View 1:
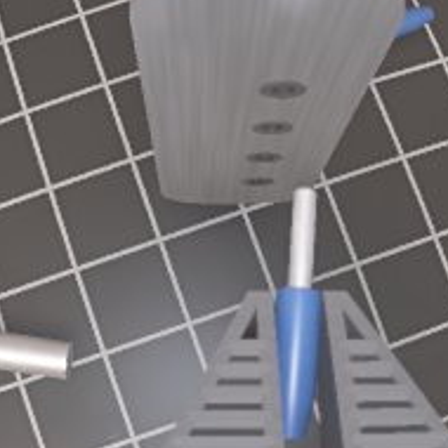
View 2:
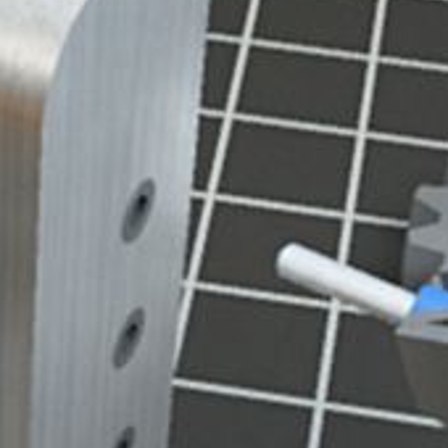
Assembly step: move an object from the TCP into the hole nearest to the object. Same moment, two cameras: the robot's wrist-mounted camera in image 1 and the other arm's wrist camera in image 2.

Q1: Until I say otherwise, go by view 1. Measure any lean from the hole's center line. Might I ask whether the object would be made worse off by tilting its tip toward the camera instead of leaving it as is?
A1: No
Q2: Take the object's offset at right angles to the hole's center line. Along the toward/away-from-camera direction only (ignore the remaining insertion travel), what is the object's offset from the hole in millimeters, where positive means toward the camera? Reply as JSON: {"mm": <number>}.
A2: {"mm": -2.3}
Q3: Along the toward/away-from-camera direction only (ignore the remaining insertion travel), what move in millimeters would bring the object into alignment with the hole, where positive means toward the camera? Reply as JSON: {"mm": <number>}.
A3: {"mm": 2.3}
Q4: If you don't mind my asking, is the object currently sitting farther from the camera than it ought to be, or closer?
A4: farther
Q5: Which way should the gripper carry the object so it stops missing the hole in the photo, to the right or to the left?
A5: It should carry it to the left.
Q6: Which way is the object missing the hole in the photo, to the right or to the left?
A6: It's missing it to the right.
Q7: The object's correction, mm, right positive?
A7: -3.2 mm
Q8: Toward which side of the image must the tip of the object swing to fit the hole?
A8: Left
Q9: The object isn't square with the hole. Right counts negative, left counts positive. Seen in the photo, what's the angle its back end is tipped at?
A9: 5.0°
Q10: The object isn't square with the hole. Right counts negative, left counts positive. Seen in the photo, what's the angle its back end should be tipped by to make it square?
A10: -5.0°
